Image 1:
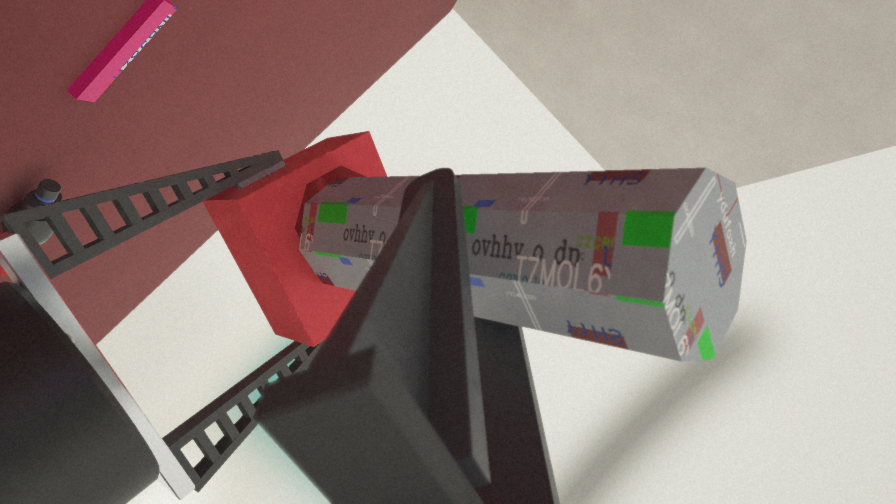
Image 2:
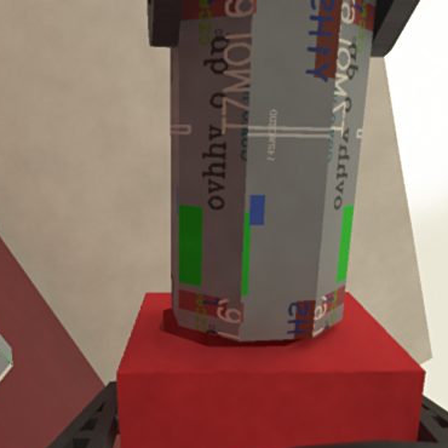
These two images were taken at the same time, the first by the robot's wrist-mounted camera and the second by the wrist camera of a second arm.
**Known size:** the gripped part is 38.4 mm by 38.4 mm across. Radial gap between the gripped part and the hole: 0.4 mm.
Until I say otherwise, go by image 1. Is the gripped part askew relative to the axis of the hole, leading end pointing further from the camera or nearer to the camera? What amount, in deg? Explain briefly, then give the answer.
Leading end at [347, 233]
50 mm back along its center line: [440, 242]
If it were straight, that would be at [440, 237]
The difference has a component of 0.6 px nearer to the camera
At about 2.35 px/mm, that's 0.6 / 2.35 = 0.3 mm
Its back end leans asin(0.3 / 50) = 0° that way
So: 0°

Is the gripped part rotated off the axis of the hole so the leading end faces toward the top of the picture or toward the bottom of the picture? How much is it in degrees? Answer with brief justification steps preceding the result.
Leading end at [347, 233]
50 mm back along its center line: [440, 242]
If it were straight, that would be at [440, 237]
The difference has a component of 4.2 px toward the bottom of the picture
At about 3.25 px/mm, that's 4.2 / 3.25 = 1.3 mm
Its back end leans asin(1.3 / 50) = 1° that way, so its leading end points toward the top of the picture
So: Up, 1°

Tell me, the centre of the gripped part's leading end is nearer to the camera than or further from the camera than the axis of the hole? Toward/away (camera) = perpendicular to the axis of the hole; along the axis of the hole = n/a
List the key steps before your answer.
Image 1: leading end at [347, 233], hole at [345, 222]
Image 2: leading end at [254, 311], hole at [240, 319]
Let g be the gap along the axis, d the offset away from image 1's camera, and s the offset downward in image 1
s ≈ 3.9 mm
In image 1 it looks 0.8 mm out along the axis: 0.56 g + 0.83 d - 0.01 s = 0.8
In image 2 it looks 1.8 mm out along the axis: 0.95 g + 0.27 d - 0.13 s = 1.8
Solving: g = 2.6 mm, d = -0.8 mm
So: Nearer

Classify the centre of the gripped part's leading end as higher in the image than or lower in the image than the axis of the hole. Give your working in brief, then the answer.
Leading end at [347, 233], hole at [345, 222]
Gap along the axis ≈ 2.7 mm
Pushed straight in, it lands at [343, 233]
Its miss has a component of 10.5 px toward the bottom of the picture
Scale that way ≈ 2.68 px/mm
Offset = 10.5 / 2.68 = 3.9 mm
So: Lower
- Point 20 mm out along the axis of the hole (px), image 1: [378, 223]
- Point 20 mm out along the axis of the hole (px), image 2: [242, 238]
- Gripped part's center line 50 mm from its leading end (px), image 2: [265, 85]
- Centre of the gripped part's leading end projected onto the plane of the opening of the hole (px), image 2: [253, 322]

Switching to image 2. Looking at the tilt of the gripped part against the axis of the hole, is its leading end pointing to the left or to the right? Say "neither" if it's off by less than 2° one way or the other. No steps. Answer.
neither

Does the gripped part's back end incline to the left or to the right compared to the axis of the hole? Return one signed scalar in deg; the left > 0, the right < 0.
-1
